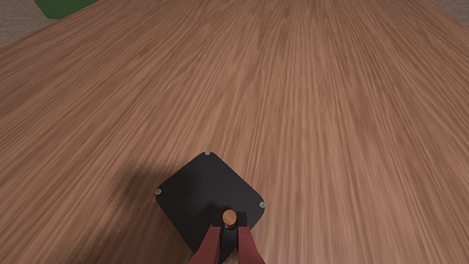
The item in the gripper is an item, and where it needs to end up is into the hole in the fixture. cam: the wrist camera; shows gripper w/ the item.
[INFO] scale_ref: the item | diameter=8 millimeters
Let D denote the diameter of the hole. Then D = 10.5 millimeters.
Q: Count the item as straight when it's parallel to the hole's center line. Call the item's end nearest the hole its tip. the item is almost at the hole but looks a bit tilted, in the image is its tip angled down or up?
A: its tip is angled up.
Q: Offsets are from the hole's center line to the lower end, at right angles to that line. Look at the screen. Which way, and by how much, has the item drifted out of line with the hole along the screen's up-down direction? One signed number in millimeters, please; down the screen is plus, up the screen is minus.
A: +1.5 mm
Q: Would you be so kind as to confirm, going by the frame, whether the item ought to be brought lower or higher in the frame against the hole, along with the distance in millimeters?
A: Higher, 1.5 mm
